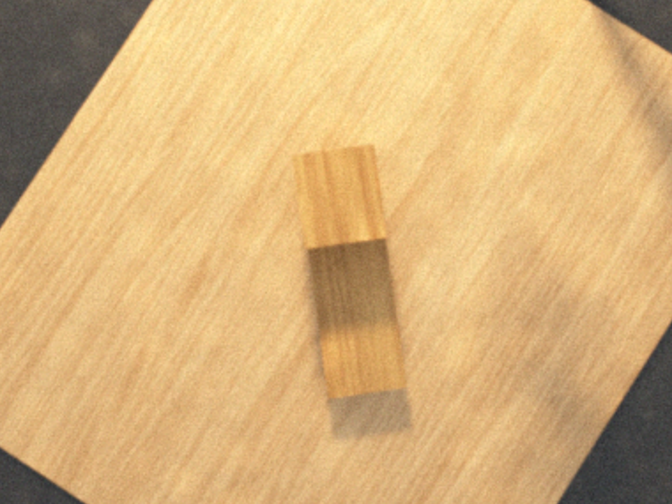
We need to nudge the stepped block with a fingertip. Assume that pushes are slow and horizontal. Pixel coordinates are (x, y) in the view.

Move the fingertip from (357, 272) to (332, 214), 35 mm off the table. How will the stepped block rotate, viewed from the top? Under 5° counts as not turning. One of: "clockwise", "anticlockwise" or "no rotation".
no rotation
